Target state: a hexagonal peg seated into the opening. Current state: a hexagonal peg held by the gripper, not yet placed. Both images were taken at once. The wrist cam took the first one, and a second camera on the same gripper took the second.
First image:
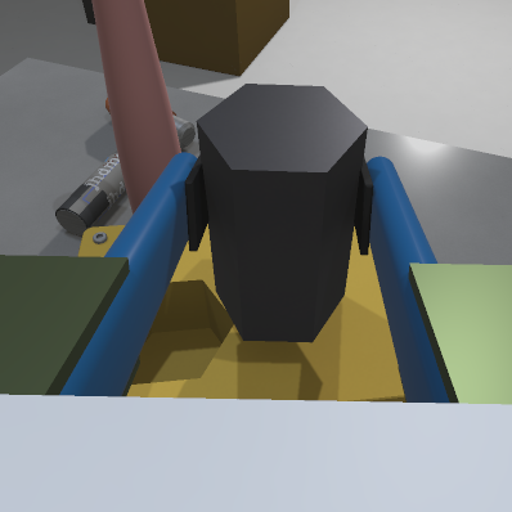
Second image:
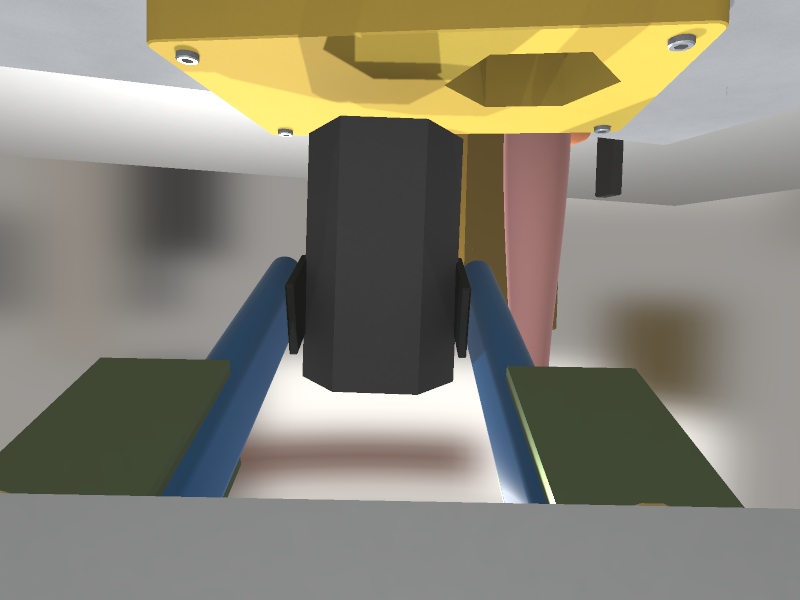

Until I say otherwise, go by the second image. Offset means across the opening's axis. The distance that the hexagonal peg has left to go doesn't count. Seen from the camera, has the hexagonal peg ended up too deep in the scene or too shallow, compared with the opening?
Too deep

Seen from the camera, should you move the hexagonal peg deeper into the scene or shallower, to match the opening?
Shallower

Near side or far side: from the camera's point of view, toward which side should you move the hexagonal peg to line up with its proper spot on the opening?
Near side

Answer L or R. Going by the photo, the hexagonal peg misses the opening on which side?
L
